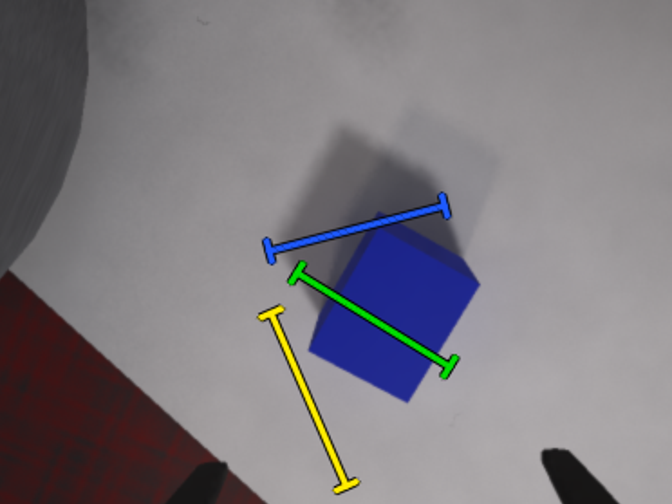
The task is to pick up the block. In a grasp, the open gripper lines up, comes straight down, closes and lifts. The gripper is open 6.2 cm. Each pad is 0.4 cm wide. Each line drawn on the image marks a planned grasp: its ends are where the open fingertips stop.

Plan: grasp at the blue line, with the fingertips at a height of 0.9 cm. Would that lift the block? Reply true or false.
false
